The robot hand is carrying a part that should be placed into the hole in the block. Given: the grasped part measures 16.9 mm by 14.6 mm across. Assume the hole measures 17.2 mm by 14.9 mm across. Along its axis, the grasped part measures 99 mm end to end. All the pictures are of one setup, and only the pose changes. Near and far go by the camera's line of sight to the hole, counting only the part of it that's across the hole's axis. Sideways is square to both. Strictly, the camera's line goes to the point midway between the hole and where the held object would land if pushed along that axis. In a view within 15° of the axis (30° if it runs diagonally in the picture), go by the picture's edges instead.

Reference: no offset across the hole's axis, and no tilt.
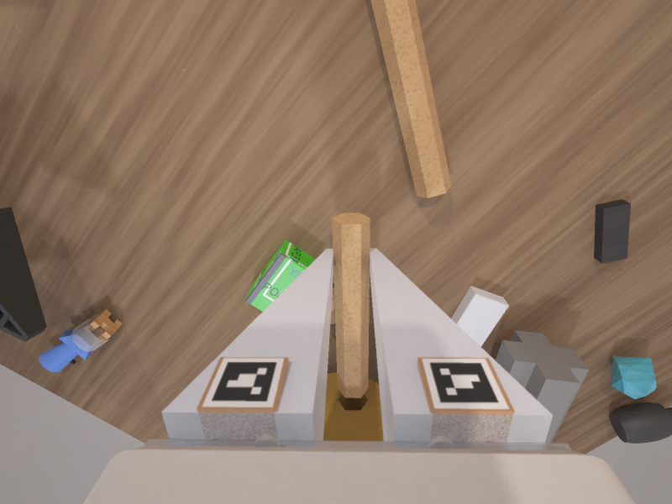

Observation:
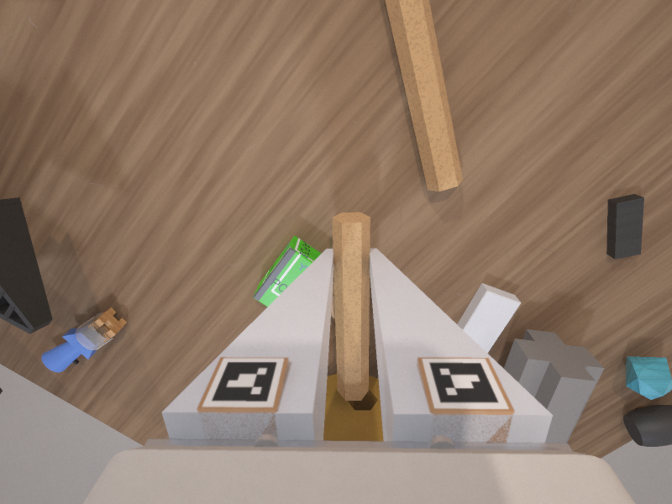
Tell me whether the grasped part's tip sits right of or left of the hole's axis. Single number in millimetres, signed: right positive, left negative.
-5.0

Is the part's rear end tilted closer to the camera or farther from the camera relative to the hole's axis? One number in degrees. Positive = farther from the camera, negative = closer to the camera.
0

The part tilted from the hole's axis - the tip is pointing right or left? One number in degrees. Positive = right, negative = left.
0

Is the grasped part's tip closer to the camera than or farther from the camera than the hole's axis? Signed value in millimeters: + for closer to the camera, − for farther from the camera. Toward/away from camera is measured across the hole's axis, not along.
-0.9

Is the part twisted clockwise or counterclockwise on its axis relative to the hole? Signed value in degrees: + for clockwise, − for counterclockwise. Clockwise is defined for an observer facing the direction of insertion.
-1
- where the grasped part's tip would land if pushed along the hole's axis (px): (353, 398)
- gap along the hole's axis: 5.4 mm

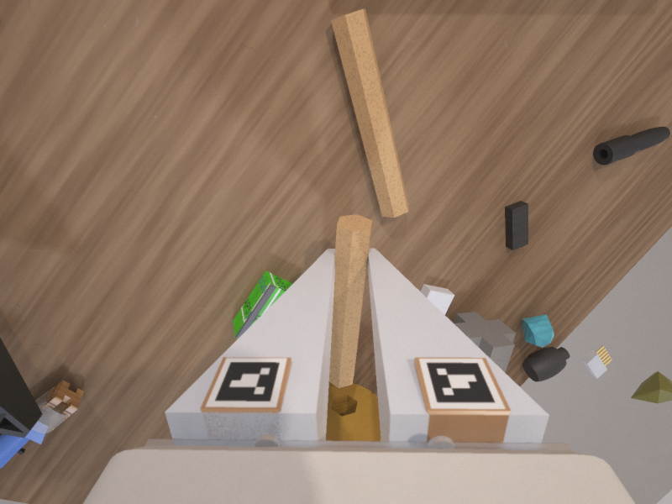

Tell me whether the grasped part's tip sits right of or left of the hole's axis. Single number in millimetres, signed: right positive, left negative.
-1.7

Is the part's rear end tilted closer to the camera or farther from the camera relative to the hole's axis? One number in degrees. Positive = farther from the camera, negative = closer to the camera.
-7

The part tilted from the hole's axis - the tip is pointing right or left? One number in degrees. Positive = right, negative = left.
-5

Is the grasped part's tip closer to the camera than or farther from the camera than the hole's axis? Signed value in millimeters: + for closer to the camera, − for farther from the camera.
4.4

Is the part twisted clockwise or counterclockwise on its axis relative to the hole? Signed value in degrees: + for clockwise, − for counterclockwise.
-2
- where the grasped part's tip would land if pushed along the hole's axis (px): (341, 410)
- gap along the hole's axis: 27.1 mm

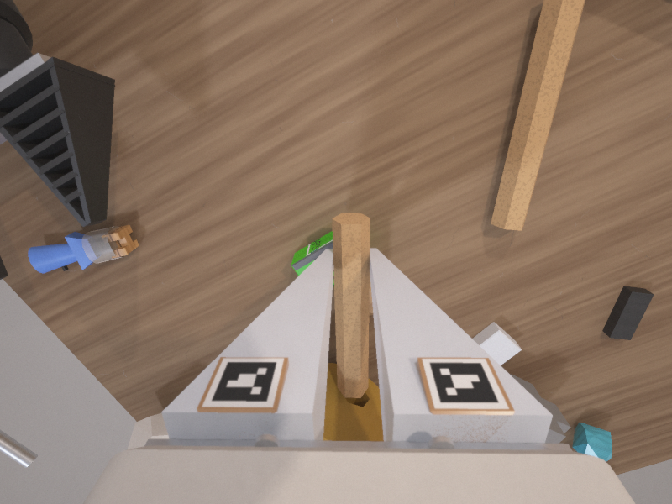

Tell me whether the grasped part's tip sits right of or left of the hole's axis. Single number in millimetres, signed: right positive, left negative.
-2.9

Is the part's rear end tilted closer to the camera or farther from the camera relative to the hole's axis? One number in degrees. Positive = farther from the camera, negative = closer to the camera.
-9

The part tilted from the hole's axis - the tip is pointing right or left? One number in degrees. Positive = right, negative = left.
19

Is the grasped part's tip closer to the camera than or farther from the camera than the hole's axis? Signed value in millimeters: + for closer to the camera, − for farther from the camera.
1.4

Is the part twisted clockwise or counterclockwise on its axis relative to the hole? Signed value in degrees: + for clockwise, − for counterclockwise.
0
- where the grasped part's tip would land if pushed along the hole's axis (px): (349, 393)
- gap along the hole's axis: 4.4 mm
